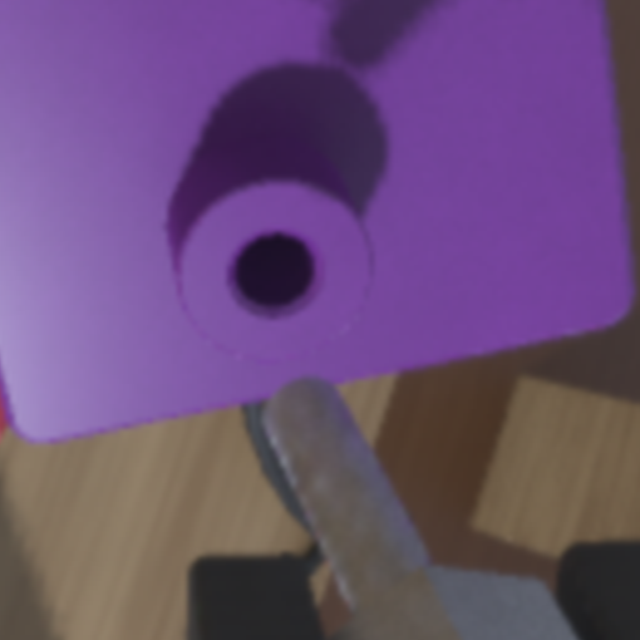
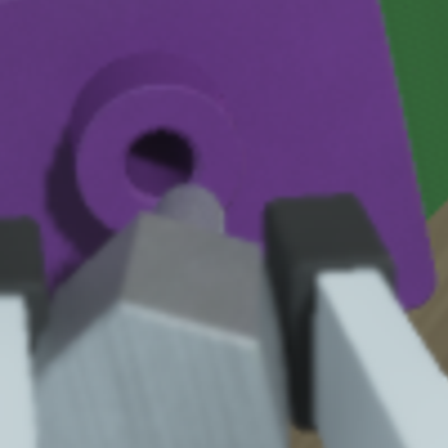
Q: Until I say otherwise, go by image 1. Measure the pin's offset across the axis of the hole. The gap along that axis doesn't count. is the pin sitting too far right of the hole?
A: no
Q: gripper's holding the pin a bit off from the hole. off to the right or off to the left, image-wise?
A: to the left
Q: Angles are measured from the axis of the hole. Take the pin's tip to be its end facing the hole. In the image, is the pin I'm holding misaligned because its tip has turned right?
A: No
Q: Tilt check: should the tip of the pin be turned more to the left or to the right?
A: right
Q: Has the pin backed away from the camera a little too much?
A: Yes
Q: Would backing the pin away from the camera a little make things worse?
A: Yes
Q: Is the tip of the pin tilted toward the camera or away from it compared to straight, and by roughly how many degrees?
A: Toward the camera, 9°
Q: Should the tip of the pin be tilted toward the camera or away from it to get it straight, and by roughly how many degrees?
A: Away from the camera, 9°
